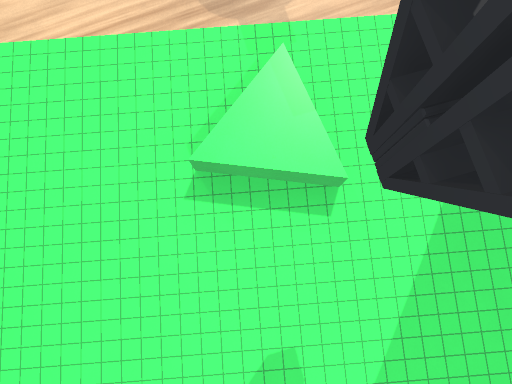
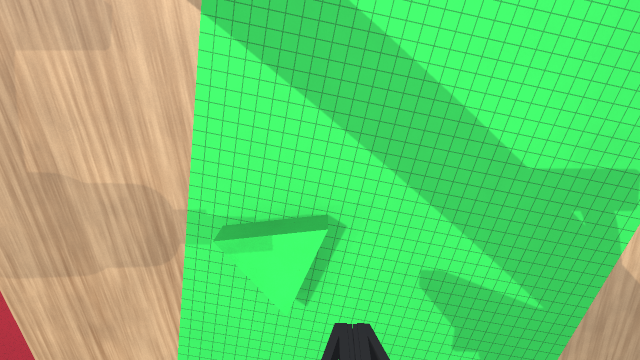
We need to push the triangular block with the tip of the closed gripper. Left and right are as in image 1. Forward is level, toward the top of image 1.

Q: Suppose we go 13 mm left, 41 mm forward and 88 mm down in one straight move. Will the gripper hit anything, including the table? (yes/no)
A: yes
